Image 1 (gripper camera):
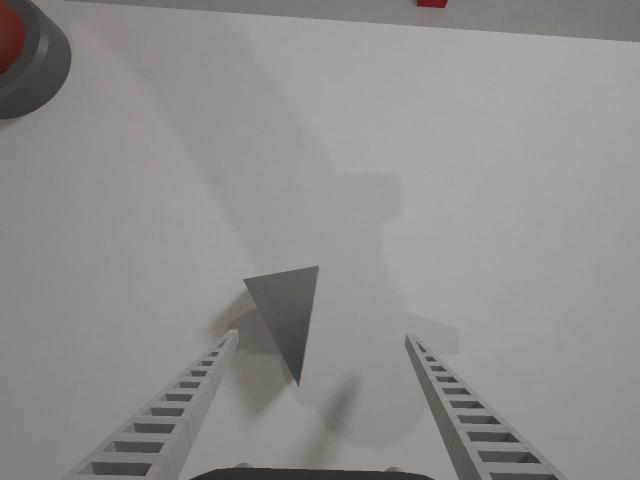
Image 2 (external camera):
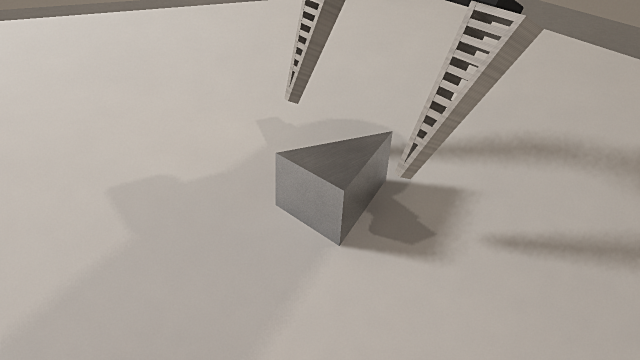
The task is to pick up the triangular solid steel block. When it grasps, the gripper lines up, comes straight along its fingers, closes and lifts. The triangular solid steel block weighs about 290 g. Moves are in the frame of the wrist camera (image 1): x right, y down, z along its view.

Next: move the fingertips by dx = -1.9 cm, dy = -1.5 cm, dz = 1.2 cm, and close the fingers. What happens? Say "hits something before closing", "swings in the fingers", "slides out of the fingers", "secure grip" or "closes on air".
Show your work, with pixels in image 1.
Open fingertips: (212, 301) and (366, 304)
Their height above the table: 1.9 cm
Way in: clear.
The fingers overlap it by 1.3 cm from their tips.
Width at the pads: 3.2 cm
Once gripped, the pads press on it about 20° from head-on.
Weight: about 290 g
Center of mass: (289, 306)
The pads can hold that.
Answer: secure grip

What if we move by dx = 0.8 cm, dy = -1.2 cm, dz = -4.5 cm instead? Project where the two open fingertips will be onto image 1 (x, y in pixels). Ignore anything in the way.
(224, 345) and (466, 350)
